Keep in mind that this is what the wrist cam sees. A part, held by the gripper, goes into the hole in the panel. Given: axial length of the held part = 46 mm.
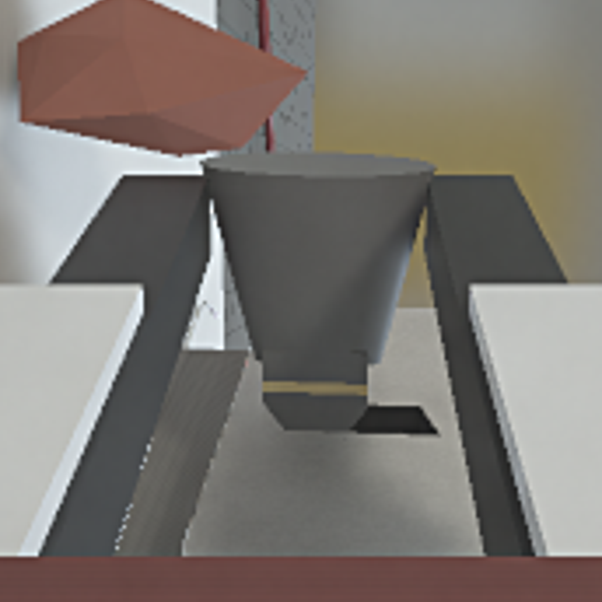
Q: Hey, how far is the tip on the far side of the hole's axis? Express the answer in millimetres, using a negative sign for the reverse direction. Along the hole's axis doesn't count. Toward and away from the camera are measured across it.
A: -5.3
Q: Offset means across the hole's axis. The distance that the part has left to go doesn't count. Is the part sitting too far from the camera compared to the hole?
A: No
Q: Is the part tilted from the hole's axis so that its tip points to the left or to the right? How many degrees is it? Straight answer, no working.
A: 0°
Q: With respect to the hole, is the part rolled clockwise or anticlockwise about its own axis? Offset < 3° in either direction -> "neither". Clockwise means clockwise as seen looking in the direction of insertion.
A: neither
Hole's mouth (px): (383, 419)
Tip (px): (317, 423)
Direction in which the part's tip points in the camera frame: [-0.01, 0.95, 0.32]
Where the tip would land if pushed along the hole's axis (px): (317, 433)
